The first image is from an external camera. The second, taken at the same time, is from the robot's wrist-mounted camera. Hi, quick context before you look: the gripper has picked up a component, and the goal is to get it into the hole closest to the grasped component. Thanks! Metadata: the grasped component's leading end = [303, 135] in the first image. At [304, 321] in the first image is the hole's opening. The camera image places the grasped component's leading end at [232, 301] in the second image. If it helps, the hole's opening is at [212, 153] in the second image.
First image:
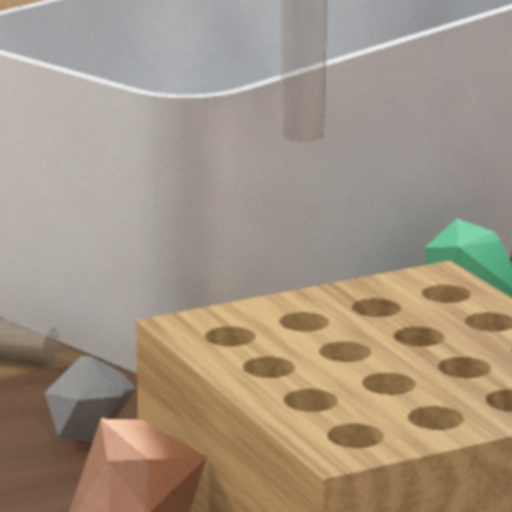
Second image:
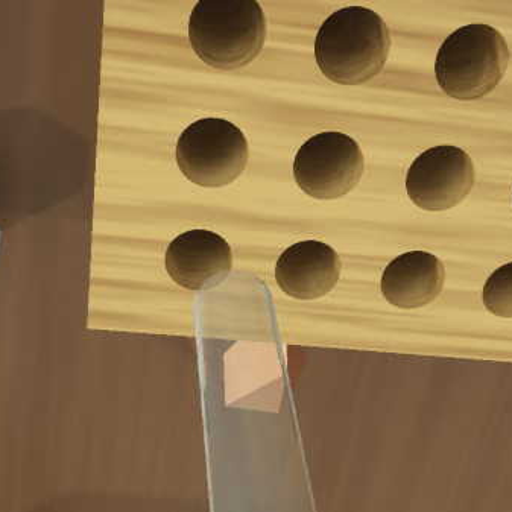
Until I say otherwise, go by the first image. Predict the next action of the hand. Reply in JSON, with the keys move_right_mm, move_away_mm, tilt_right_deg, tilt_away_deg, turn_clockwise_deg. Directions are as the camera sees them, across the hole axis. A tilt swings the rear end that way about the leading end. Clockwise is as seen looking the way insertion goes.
{"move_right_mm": 0.6, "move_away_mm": 0.5, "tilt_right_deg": 0, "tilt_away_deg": 0, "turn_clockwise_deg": 0}
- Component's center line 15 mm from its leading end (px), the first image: [303, 66]
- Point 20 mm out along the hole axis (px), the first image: [305, 234]
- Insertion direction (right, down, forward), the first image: [0.01, 0.95, 0.31]
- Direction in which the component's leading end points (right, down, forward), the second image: [-0.11, -0.62, 0.77]
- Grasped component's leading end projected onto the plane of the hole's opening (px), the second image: [212, 158]
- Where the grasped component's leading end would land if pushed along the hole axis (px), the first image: [301, 322]

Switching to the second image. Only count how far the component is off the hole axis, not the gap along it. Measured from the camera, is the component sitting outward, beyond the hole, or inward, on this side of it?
Outward
